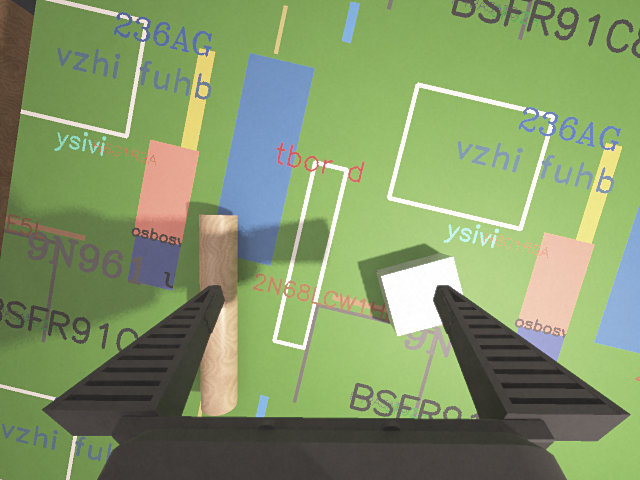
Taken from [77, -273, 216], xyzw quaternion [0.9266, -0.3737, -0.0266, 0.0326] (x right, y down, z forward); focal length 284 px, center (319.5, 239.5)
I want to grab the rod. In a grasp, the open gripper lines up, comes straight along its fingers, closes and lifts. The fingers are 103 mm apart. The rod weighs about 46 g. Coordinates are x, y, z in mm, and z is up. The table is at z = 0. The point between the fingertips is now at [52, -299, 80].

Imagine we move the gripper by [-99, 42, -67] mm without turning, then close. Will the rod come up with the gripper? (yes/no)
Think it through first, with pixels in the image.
Open fingertips: [124, 319] and [261, 319]
Their height above the table: 12 mm
Way in: clear.
The fingers overlap it by 19 mm from their tips.
Width at the pads: 26 mm
Once gripped, the pads press on it about 5° from head-on.
Weight: about 46 g
Center of mass: [219, 312]
The pads can hold that.
Answer: yes

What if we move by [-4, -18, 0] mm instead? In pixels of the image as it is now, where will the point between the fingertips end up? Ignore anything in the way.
[346, 324]

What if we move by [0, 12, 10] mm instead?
[308, 279]
